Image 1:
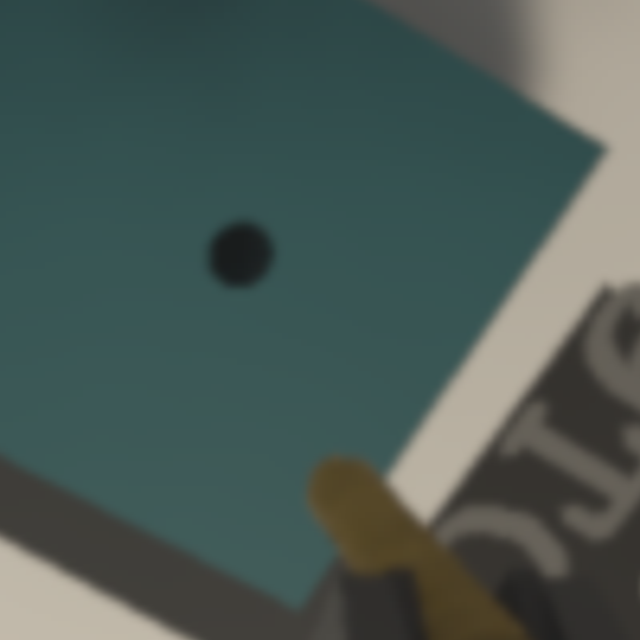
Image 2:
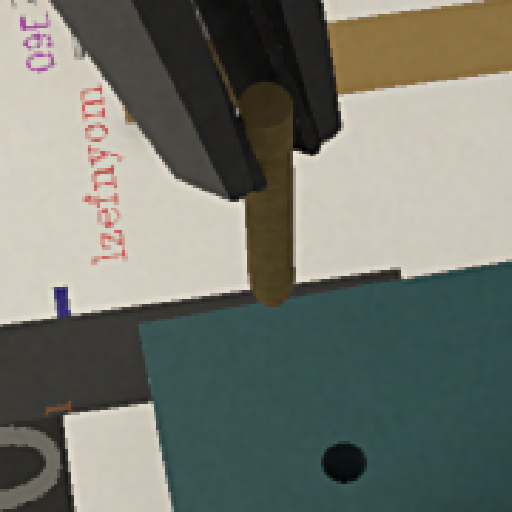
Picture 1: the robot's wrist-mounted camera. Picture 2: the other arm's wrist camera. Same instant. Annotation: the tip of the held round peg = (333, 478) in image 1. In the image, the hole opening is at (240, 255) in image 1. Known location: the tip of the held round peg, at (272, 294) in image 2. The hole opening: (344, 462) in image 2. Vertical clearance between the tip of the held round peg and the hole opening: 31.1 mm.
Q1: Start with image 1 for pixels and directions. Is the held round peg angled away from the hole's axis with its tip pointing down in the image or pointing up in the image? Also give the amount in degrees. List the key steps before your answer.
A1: Tip at (333, 478)
30 mm back along its center line: (452, 626)
If it were straight, that would be at (452, 626)
The difference has a component of 0.0 px up in the image
At about 15.07 px/mm, that's 0.0 / 15.07 = 0.0 mm
Its back end leans asin(0.0 / 30) = 0° that way
So: 0°
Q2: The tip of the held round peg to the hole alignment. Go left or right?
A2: left
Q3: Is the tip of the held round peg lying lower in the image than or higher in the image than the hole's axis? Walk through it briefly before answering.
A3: Tip at (333, 478), hole at (240, 255)
Gap along the axis ≈ 31.1 mm
Pushed straight in, it lands at (255, 381)
Its miss has a component of 126.9 px down in the image
Scale that way ≈ 10.46 px/mm
Offset = 126.9 / 10.46 = 12.1 mm
So: lower
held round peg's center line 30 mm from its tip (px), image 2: (266, 147)
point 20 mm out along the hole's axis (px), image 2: (347, 393)
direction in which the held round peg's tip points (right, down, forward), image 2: [0.01, 0.37, 0.93]
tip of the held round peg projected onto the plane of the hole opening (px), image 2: (276, 412)
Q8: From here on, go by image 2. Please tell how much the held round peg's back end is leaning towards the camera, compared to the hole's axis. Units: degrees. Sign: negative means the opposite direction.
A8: 0
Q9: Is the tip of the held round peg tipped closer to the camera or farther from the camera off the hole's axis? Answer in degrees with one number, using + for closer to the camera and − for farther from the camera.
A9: 0
